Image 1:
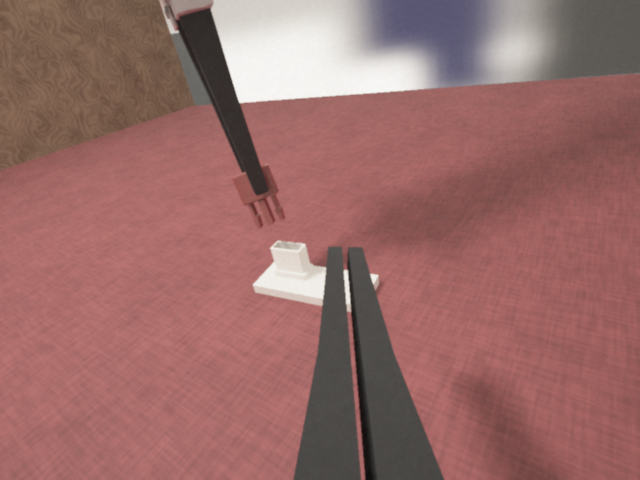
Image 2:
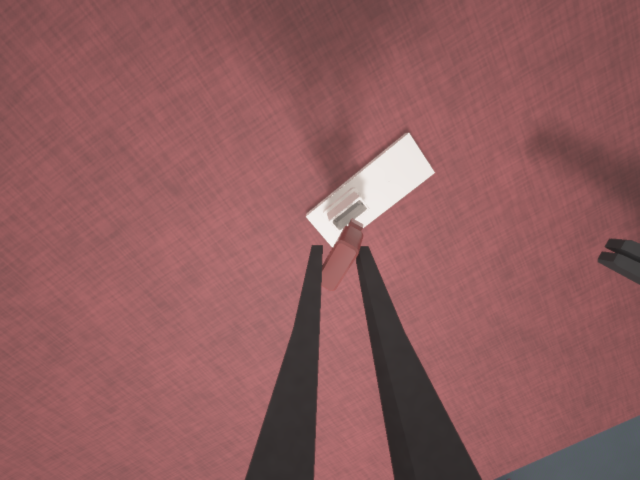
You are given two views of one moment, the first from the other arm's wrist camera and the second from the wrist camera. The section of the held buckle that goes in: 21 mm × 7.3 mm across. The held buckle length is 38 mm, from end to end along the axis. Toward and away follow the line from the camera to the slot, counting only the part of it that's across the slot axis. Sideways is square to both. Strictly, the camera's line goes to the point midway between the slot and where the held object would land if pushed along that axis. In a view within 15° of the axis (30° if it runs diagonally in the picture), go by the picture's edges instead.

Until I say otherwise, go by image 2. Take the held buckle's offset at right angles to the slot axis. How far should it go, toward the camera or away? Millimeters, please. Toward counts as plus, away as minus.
+3.7 mm
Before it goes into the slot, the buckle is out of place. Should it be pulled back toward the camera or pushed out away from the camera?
Pulled back
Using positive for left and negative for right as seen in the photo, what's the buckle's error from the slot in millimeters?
+5.6 mm
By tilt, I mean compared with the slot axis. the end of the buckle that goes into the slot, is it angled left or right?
right
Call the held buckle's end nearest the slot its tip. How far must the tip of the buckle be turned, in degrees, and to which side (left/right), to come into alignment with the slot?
17 degrees, left
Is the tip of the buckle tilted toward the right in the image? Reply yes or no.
yes
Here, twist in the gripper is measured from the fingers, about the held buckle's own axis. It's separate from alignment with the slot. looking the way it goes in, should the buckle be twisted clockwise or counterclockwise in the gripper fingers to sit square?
counterclockwise
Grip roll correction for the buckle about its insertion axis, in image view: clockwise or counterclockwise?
counterclockwise
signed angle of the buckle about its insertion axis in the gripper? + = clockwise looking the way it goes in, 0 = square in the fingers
+25°
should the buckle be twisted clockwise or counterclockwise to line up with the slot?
clockwise
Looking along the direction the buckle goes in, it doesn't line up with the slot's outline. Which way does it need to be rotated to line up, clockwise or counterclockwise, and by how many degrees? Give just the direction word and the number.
clockwise 25
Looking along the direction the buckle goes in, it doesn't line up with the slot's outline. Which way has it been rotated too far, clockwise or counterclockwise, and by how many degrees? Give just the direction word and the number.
counterclockwise 25
